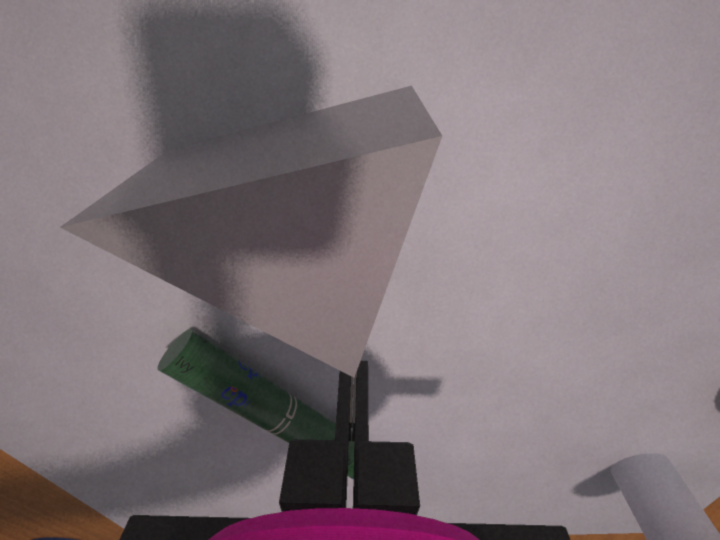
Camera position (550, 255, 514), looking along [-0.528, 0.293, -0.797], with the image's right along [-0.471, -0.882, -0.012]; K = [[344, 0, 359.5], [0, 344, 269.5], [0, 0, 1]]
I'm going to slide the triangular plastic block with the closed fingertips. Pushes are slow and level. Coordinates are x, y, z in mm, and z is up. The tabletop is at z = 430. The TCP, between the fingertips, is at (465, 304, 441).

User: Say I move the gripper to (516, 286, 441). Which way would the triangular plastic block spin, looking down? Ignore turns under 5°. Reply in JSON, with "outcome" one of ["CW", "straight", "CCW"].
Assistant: {"outcome": "CCW"}

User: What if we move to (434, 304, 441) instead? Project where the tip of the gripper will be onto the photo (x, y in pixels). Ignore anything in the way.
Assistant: (391, 412)

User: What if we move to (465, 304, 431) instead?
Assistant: (354, 347)
